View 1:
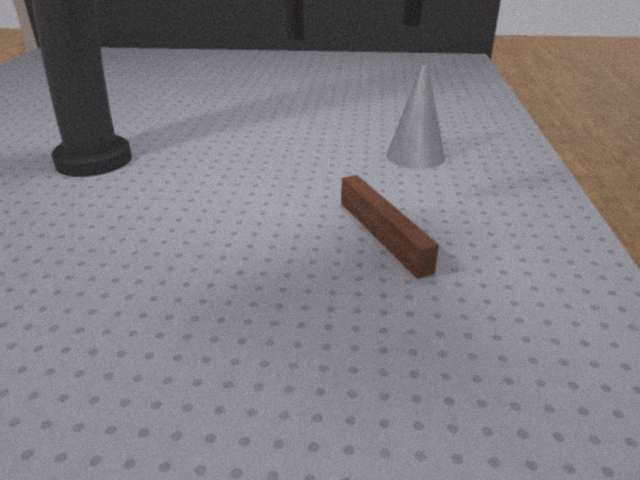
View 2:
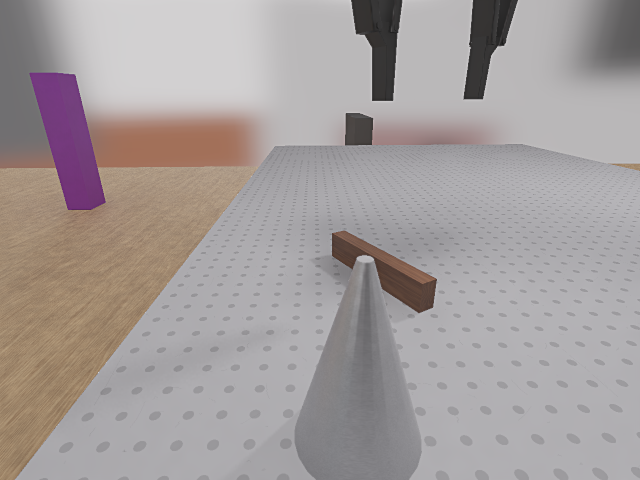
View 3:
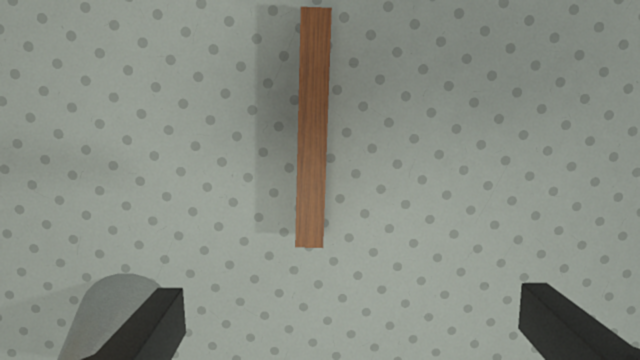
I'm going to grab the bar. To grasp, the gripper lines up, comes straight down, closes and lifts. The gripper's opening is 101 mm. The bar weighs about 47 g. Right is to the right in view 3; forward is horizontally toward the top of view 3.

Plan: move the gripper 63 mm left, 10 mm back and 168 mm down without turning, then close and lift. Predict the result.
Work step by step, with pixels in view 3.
Open fingertips: (163, 207) and (314, 205)
Their height above the table: 11 mm
Way in: a finger hits the bar at (324, 200).
Answer: A finger hits the bar on the way in.
